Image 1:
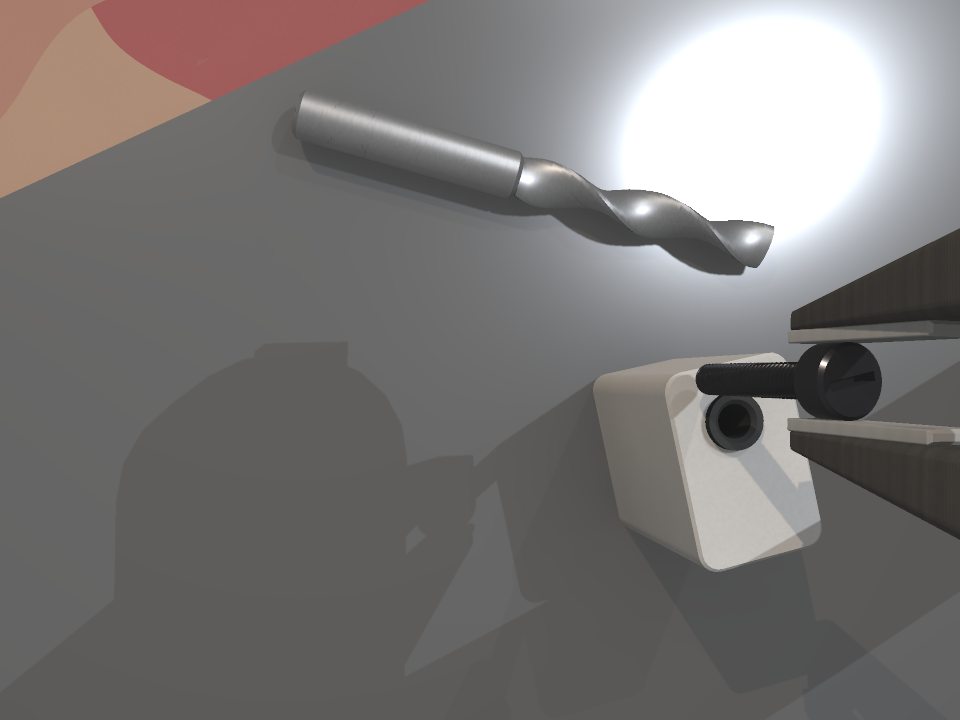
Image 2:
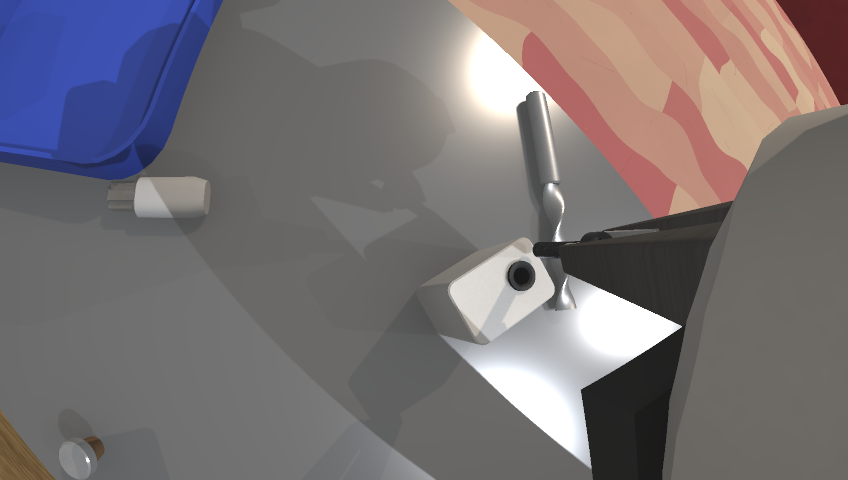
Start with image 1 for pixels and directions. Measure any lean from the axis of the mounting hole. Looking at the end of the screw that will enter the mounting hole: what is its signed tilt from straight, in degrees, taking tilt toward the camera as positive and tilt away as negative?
7°
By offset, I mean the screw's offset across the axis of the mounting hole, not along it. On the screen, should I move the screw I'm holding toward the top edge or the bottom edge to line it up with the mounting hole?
bottom
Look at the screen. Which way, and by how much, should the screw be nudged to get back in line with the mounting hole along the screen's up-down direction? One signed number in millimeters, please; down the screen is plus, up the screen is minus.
+8 mm
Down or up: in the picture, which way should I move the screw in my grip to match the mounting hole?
down
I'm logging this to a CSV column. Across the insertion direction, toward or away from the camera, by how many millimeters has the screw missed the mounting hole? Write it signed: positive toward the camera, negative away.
8
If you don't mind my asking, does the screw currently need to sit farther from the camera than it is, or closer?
farther
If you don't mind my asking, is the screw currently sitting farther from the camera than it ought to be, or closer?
closer
